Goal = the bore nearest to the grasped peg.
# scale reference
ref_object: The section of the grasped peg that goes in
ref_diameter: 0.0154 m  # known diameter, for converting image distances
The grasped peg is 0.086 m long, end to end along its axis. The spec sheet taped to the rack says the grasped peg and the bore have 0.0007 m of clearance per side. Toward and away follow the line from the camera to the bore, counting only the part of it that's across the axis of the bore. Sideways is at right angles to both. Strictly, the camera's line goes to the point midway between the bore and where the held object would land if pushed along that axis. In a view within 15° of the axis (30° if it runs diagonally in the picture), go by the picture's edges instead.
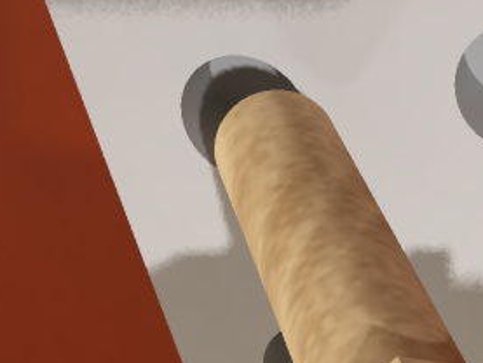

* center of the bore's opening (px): (245, 119)
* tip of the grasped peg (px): (277, 150)
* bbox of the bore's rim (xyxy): [181, 55, 309, 179]
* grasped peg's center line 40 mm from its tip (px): (359, 324)
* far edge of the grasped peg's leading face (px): (256, 204)
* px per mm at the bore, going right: 8.1
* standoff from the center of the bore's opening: 10.9 mm
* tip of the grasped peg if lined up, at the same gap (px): (228, 154)
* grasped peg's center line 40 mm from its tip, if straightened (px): (209, 318)
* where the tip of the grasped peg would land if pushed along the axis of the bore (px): (291, 115)
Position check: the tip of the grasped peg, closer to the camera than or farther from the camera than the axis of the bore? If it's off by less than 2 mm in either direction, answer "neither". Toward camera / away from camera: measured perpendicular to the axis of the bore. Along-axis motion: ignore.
closer
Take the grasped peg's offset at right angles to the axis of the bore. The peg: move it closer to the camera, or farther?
Farther
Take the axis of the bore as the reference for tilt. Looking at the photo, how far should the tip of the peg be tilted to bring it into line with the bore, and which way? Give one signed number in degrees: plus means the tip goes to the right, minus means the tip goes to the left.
20°
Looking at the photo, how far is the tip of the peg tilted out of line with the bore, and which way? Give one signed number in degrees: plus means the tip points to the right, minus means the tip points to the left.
-20°
